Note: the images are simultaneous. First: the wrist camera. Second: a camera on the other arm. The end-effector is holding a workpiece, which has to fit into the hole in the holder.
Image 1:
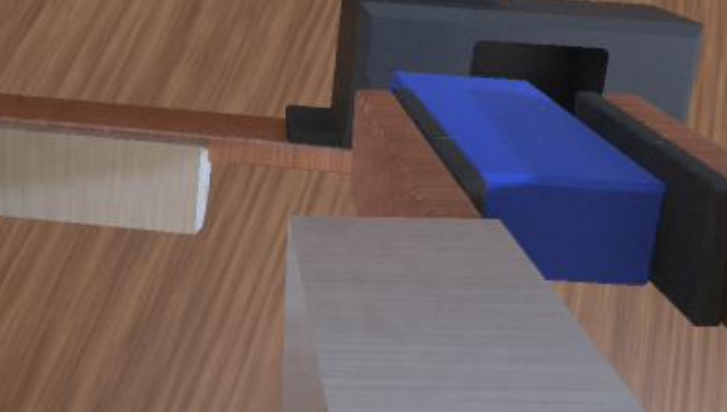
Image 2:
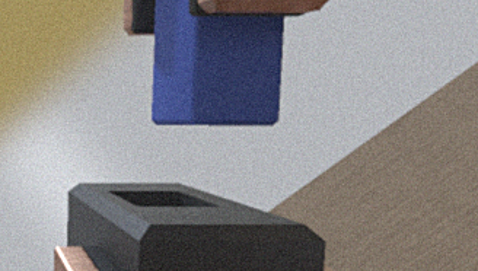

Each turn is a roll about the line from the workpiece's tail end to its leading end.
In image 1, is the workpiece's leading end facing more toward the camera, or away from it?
away

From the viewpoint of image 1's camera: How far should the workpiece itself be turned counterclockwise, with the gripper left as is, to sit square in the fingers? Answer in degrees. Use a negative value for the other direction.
3.8

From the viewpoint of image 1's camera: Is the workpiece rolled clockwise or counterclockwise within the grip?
clockwise
